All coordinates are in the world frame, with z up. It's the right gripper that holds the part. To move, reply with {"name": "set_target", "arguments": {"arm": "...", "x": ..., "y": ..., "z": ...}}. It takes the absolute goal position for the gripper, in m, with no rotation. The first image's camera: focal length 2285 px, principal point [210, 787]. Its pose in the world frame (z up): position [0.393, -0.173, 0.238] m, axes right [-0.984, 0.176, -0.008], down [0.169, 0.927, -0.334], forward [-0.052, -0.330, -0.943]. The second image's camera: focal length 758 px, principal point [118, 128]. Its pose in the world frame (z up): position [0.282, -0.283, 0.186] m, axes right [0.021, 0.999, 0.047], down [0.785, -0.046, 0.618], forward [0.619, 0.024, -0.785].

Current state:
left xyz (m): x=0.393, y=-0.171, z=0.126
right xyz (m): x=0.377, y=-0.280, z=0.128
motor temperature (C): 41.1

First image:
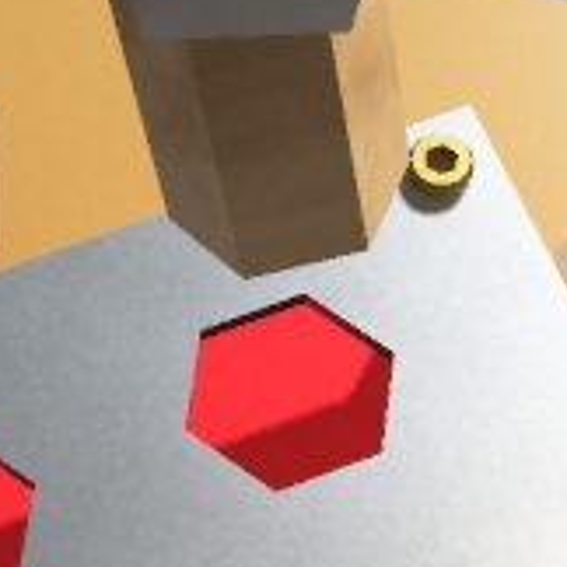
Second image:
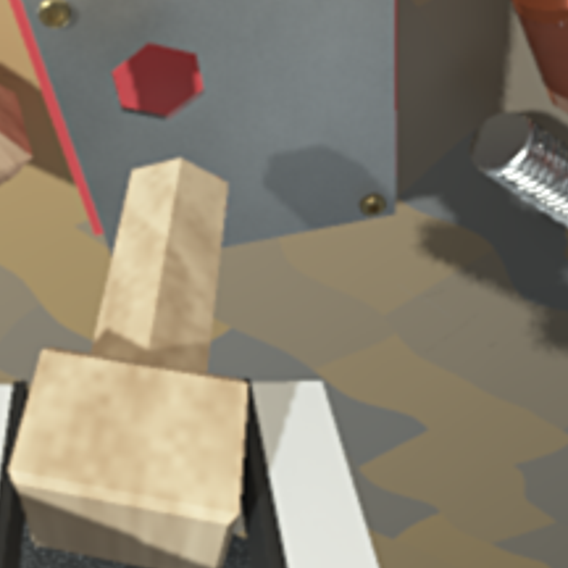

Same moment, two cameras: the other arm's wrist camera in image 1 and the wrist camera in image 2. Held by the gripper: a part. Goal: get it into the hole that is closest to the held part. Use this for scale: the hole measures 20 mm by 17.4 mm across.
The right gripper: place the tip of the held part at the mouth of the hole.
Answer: {"name": "set_target", "arguments": {"arm": "right", "x": 0.376, "y": -0.281, "z": 0.096}}
